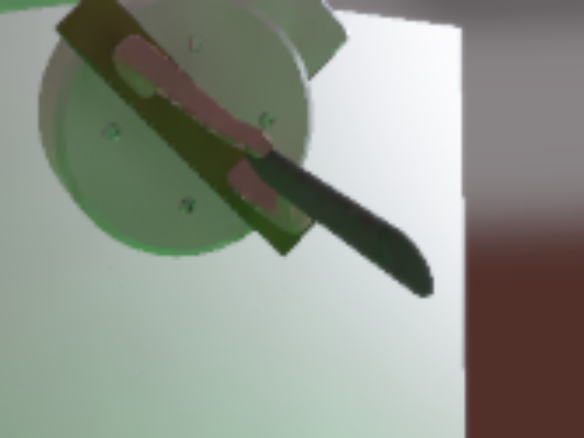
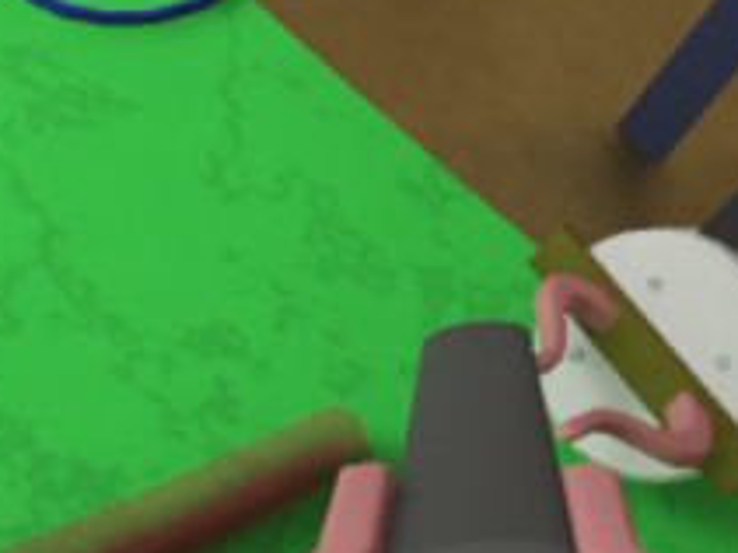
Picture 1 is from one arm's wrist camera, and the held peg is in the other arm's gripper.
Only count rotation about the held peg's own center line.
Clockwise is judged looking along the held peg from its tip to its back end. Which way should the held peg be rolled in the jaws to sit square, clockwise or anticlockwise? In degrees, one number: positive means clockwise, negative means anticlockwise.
-6.8

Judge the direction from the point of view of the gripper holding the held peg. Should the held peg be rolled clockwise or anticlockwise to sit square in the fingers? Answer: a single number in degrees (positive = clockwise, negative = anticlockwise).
6.8

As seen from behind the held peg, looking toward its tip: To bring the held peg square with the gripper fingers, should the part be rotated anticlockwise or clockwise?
Clockwise
